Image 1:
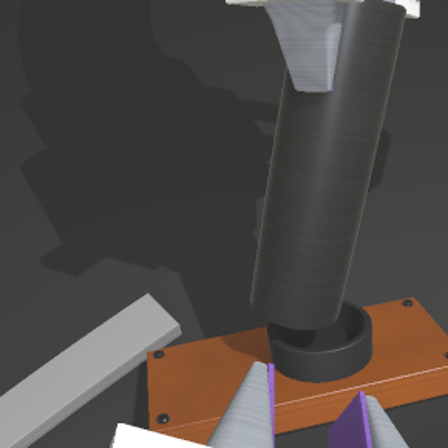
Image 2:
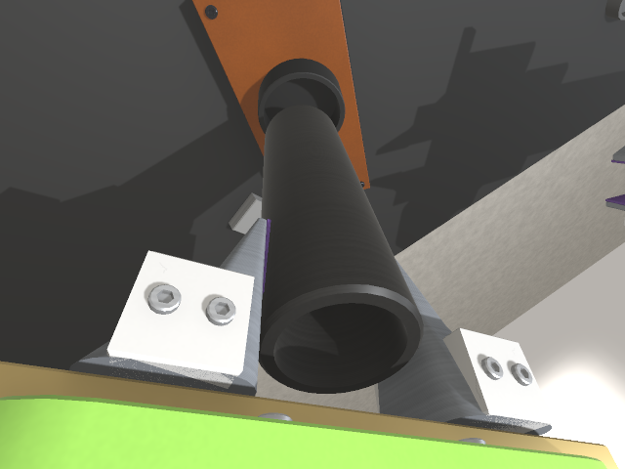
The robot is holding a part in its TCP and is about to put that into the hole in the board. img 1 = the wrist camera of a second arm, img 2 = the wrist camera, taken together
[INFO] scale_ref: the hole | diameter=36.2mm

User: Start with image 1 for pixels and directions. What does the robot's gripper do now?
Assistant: Swing the part's rear end 15° to the left, pivoting on its tip. Move the part 8.6 mm to the right and 1.5 mm nearer to the camera. Then slide it straight in.
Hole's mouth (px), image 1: (319, 323)
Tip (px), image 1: (294, 305)
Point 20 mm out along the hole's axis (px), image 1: (315, 277)
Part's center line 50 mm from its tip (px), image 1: (318, 182)
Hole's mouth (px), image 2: (302, 116)
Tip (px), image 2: (301, 142)
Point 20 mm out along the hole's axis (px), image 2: (305, 141)
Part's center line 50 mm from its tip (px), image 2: (311, 193)
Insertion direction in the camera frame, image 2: [-0.09, -0.77, 0.63]
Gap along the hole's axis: 8.2 mm
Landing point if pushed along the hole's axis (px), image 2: (300, 132)
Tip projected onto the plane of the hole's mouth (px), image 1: (297, 323)
